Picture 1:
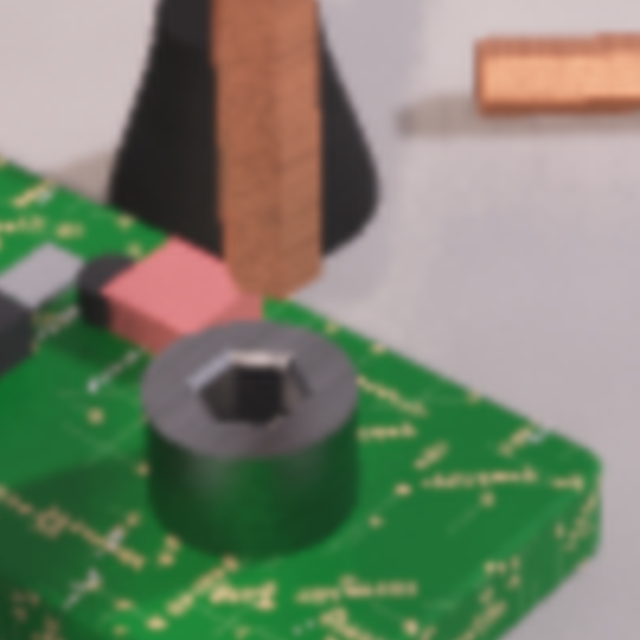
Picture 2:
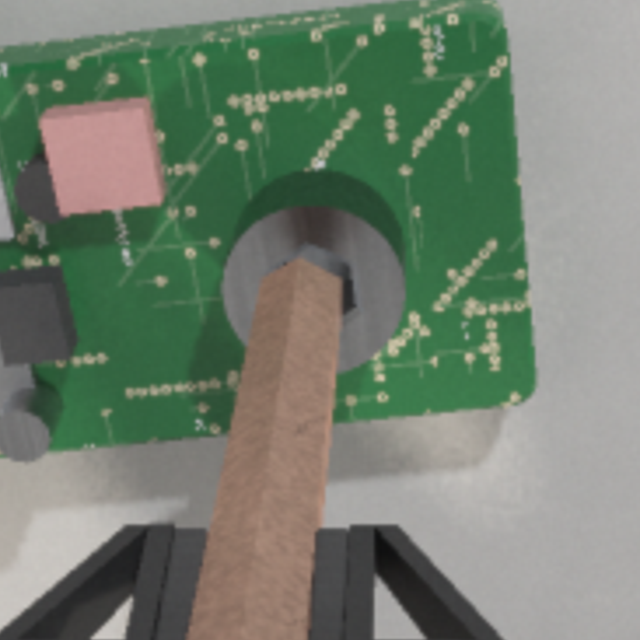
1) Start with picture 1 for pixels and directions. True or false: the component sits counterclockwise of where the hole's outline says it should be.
False.
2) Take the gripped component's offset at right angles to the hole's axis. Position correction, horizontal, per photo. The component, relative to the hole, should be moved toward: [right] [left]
Left
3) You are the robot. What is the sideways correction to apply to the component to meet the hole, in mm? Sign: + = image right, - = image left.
-2.2 mm
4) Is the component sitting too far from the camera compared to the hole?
Yes
